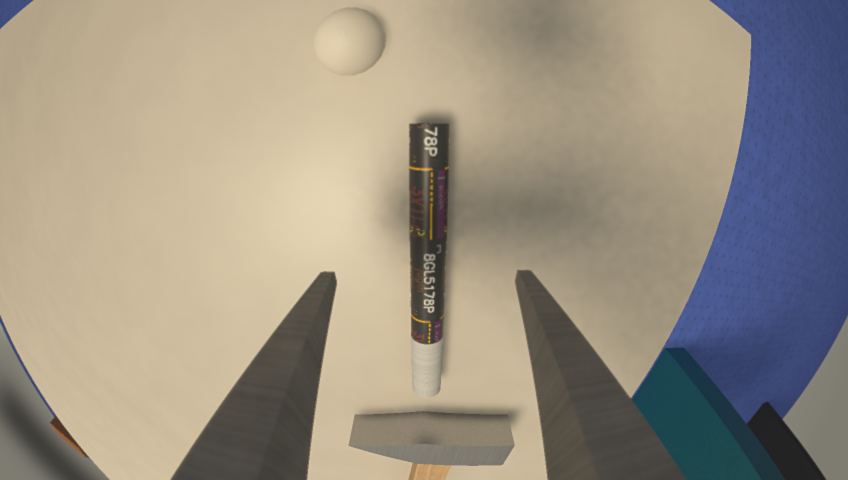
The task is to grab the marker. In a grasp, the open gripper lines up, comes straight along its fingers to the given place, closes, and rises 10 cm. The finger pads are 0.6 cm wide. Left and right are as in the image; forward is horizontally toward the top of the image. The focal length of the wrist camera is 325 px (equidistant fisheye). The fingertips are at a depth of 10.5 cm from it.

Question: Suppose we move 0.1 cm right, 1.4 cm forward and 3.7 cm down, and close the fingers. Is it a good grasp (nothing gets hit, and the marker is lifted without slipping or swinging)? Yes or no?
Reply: Yes

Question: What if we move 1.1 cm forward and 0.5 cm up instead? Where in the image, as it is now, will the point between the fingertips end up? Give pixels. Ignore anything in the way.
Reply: (426, 251)

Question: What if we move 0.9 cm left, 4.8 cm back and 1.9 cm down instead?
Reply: (404, 351)
